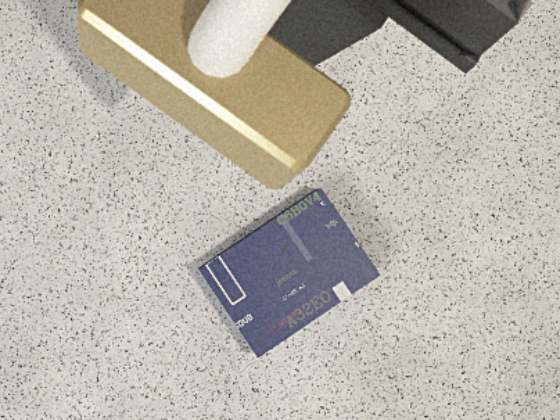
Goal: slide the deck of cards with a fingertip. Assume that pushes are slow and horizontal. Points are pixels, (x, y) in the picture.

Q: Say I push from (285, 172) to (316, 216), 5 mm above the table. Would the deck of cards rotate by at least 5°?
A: Yes.
